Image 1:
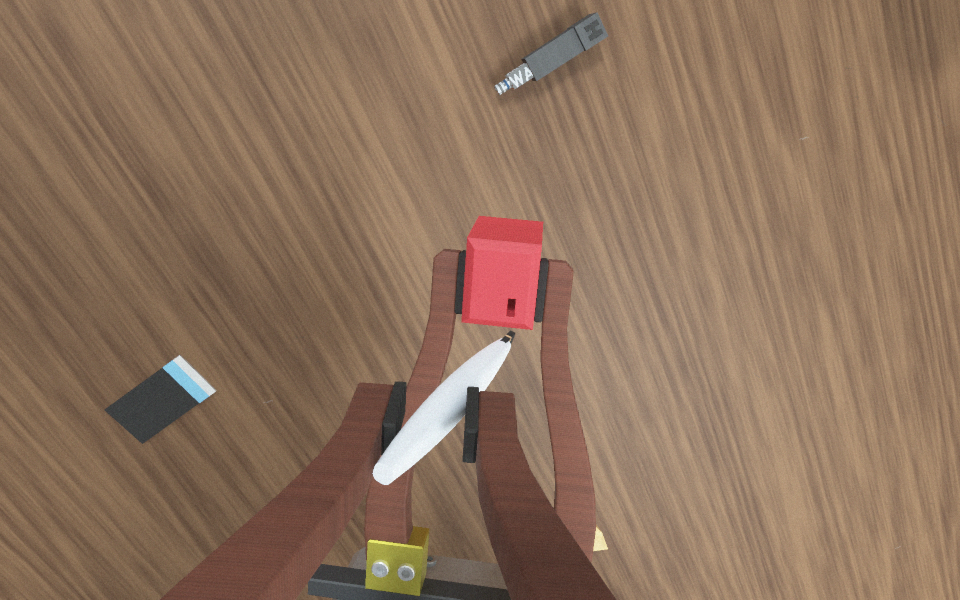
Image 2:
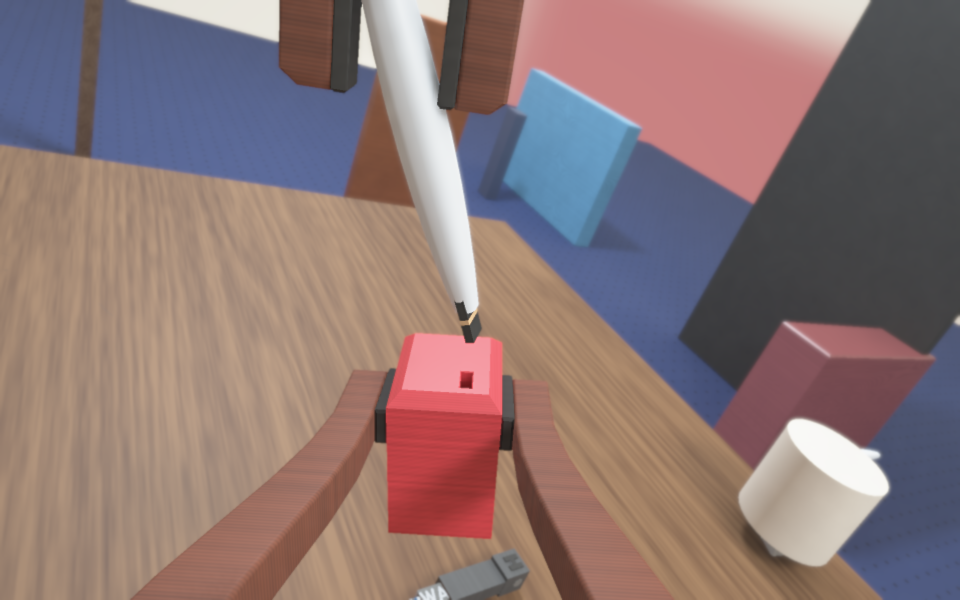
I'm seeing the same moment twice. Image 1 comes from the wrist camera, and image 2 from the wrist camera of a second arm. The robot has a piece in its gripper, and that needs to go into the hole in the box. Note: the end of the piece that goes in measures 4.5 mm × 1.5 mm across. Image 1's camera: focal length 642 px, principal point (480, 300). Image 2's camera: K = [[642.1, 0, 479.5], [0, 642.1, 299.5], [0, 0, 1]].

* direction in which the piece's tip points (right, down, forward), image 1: [0.36, -0.28, 0.89]
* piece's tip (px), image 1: (510, 338)
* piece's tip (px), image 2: (473, 336)
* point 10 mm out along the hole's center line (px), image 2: (468, 330)
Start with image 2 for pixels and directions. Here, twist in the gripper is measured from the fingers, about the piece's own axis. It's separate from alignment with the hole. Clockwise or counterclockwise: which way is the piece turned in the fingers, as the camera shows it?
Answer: clockwise
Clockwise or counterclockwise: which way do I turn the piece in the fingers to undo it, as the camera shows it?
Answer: counterclockwise
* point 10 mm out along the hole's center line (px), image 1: (508, 321)
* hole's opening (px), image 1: (510, 308)
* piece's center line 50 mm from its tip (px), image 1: (423, 430)
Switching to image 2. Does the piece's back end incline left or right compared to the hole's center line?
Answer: left
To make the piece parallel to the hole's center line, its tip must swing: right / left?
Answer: left
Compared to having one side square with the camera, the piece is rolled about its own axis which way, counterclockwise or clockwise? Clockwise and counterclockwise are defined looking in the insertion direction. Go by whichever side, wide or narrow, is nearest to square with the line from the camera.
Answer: clockwise
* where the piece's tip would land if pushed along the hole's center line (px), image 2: (470, 393)
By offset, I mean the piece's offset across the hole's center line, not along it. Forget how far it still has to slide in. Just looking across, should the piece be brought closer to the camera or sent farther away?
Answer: farther away
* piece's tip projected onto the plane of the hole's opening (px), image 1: (513, 322)
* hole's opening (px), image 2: (466, 379)
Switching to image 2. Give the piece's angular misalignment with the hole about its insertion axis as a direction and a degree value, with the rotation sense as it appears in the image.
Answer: clockwise 15 deg
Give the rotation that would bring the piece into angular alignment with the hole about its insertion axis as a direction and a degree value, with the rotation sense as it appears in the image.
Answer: anticlockwise 15 deg
